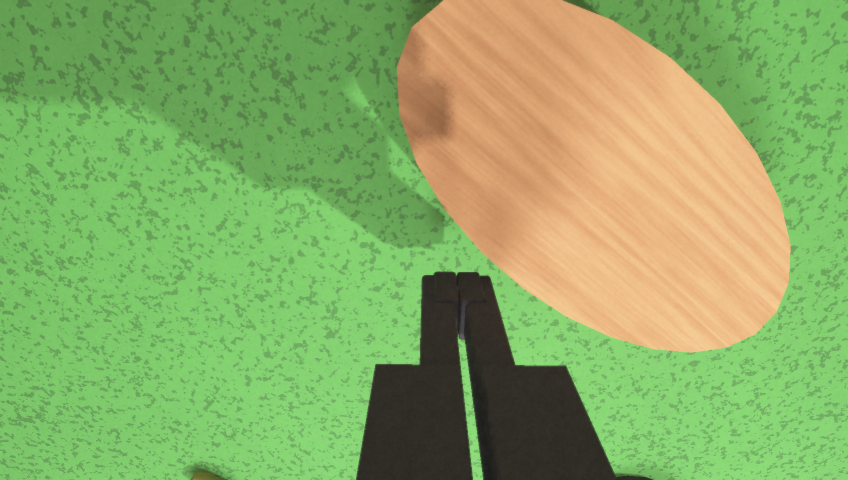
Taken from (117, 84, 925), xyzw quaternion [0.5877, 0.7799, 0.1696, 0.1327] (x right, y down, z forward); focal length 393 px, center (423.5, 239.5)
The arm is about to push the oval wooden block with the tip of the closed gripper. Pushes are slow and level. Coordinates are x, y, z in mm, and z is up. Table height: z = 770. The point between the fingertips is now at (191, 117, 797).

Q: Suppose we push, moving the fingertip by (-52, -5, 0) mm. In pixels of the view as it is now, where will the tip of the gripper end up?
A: (489, 154)

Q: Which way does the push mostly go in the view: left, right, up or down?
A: up

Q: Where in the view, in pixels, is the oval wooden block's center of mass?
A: (592, 190)

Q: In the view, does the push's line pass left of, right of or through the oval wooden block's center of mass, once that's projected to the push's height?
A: Left of it

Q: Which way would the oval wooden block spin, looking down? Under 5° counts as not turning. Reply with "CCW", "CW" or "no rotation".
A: CW

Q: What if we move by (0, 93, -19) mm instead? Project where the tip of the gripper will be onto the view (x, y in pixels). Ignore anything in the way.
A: (648, 317)

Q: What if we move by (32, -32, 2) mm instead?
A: (355, 340)

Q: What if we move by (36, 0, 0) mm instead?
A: (429, 360)

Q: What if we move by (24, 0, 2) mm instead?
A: (437, 341)

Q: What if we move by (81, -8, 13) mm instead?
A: (382, 456)

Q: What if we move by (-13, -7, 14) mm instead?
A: (449, 274)
